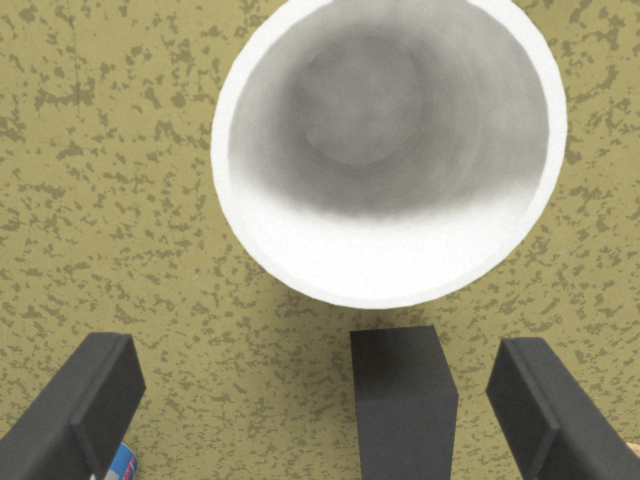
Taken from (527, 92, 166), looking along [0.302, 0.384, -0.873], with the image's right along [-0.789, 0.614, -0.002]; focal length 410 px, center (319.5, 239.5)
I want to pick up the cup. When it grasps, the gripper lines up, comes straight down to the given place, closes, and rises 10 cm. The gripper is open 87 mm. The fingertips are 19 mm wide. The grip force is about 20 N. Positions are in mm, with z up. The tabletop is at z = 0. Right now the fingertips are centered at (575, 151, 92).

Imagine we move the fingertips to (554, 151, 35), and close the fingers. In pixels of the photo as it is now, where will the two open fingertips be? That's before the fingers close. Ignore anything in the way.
(239, 214) and (485, 217)

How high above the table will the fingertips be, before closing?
35 mm

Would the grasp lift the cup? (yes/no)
no

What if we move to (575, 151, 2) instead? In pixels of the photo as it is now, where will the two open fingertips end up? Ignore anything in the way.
(219, 208) and (417, 210)

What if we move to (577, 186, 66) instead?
(245, 366) and (503, 368)

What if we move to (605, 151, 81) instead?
(86, 379) and (384, 382)

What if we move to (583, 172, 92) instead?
(177, 419) and (496, 423)
